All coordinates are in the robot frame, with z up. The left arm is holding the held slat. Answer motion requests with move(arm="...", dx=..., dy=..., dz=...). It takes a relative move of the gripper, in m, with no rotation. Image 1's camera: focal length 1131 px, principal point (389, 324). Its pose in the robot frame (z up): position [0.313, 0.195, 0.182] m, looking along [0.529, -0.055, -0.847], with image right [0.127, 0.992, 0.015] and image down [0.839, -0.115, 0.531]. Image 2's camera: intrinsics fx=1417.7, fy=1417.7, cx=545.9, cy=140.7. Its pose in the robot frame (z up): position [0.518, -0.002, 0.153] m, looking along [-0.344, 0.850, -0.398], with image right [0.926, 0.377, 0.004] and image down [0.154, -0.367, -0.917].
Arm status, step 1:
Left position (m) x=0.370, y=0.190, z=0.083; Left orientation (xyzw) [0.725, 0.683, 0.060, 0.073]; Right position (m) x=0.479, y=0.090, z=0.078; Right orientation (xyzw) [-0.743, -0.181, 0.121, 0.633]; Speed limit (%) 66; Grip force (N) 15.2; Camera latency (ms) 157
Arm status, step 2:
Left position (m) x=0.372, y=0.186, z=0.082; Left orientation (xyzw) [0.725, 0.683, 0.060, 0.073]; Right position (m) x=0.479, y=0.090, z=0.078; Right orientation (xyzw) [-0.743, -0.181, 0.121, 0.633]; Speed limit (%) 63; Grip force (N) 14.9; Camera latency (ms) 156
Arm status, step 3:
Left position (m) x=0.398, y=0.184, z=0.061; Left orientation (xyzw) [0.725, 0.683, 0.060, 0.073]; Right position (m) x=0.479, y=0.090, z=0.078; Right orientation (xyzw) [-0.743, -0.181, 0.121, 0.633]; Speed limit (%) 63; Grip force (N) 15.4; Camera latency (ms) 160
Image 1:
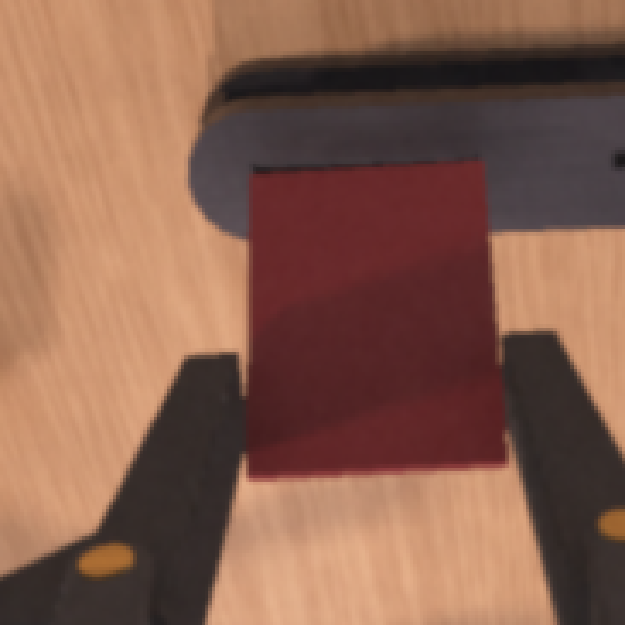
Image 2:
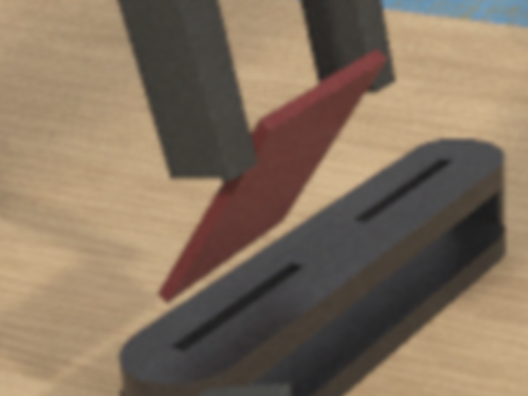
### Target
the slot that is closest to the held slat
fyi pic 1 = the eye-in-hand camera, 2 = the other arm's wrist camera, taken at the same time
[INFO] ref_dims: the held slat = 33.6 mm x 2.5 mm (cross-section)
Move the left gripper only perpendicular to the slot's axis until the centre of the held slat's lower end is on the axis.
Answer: move(arm="left", dx=0.003, dy=-0.001, dz=0.000)
